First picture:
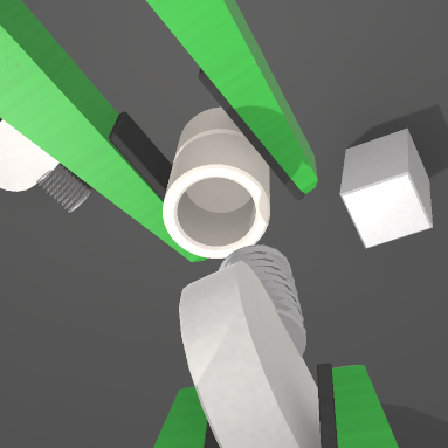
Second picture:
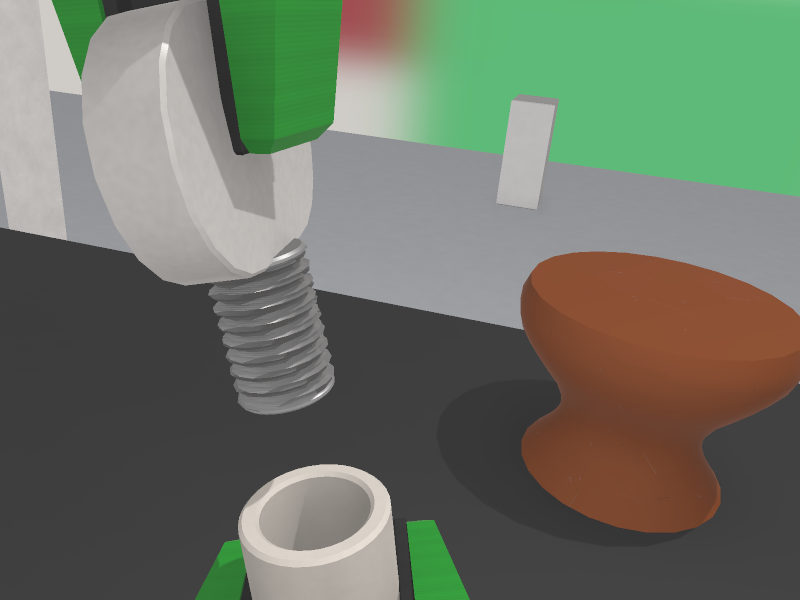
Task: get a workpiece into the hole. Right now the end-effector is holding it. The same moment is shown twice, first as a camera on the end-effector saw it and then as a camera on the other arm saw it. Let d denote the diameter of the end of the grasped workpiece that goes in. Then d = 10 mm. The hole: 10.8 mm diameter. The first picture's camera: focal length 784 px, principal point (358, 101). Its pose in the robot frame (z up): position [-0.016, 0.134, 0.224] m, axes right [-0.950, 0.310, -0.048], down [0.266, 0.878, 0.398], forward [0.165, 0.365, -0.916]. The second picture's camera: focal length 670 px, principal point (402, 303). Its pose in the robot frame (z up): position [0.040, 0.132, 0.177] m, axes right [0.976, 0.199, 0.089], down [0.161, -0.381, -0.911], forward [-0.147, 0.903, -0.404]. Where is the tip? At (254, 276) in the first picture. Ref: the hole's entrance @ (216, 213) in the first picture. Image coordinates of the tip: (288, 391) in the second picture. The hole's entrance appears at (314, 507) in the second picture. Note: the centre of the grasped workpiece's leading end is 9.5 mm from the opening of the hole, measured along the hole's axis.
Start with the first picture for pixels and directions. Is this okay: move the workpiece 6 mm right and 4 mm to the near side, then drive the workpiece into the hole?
Not yet. That move goes the wrong way. Tilt the workpiece's tail end 5.3° left, pivoting on its tip. Shift the workpiece 6 mm left and 4 mm to the near side. Then slide it straight in.
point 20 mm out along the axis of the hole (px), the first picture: (206, 297)
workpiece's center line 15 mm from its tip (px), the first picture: (265, 347)
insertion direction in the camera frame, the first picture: [-0.11, -0.35, 0.93]
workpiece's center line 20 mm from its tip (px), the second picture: (239, 195)
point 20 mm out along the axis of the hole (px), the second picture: (285, 318)
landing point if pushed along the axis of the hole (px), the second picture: (300, 469)
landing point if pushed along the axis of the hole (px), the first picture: (254, 239)
